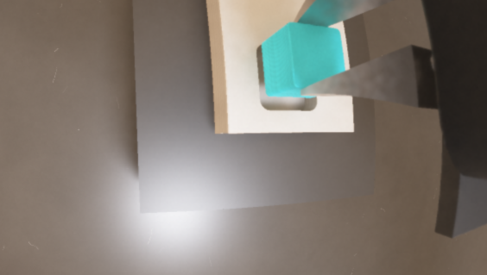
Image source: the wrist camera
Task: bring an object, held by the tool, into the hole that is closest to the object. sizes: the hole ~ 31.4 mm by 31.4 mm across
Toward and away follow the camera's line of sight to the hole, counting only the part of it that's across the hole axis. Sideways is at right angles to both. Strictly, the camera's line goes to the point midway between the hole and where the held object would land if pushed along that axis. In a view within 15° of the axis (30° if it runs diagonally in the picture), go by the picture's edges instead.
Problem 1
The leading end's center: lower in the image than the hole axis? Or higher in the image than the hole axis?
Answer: Higher
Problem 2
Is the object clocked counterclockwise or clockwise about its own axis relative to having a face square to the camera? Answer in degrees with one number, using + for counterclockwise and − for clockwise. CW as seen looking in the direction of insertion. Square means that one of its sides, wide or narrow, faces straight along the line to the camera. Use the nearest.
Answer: -23.3
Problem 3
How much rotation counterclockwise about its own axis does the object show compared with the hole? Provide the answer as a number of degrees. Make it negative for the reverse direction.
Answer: 0.0
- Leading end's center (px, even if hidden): (288, 69)
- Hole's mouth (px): (288, 77)
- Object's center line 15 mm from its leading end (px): (303, 62)
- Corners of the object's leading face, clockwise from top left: (261, 42), (307, 46), (312, 97), (266, 95)
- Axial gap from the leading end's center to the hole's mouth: 2.5 mm
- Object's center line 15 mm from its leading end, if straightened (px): (303, 63)
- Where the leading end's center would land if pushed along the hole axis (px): (285, 70)
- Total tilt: 0.2°
